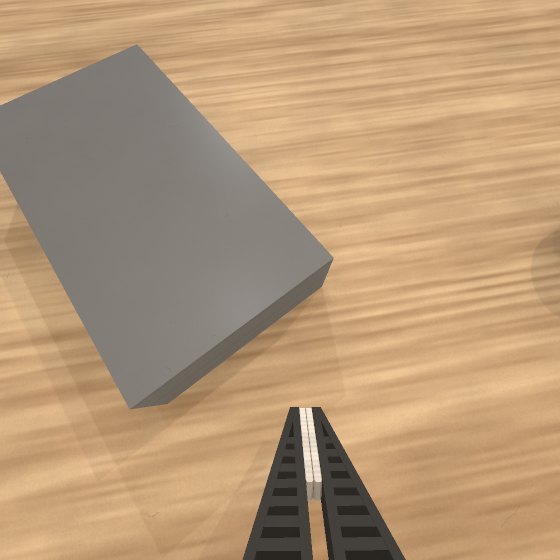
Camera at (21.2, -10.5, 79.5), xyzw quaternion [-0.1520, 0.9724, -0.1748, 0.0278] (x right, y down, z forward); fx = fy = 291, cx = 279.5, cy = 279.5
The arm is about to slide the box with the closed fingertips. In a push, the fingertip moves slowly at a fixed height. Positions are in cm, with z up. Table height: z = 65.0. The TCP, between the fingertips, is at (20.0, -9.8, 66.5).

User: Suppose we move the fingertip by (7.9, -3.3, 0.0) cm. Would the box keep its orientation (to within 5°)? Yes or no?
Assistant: No

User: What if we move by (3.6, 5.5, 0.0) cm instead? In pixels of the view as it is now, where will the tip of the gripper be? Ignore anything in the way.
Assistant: (165, 544)

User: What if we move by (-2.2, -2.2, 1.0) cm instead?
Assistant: (376, 377)

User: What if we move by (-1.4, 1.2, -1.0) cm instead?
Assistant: (328, 454)
